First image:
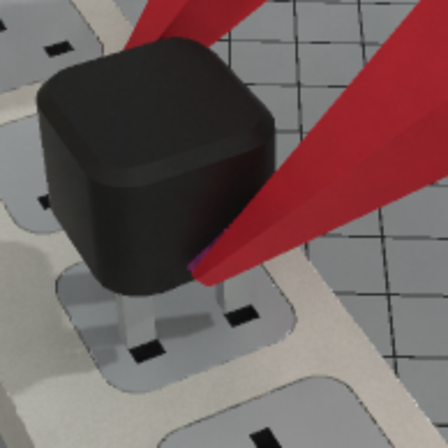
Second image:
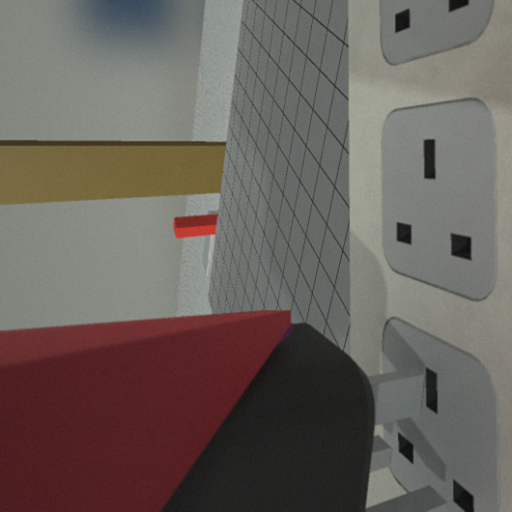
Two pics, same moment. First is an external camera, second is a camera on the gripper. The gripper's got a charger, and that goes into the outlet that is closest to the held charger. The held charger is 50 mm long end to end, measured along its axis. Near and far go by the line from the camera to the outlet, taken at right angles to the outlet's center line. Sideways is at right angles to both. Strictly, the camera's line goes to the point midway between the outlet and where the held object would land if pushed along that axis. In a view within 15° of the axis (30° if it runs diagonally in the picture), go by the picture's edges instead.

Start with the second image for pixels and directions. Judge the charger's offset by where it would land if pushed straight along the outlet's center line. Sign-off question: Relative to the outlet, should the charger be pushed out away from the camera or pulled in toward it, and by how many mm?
In toward the camera, 1.3 mm
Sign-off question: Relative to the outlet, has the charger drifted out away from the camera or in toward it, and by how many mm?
Out away from the camera, 1.3 mm
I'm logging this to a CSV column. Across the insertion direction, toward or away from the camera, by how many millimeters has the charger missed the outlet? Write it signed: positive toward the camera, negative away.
-1.3
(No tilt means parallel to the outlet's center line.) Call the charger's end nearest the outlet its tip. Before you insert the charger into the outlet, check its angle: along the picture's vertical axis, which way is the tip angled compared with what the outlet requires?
Down
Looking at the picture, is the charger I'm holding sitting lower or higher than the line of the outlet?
higher
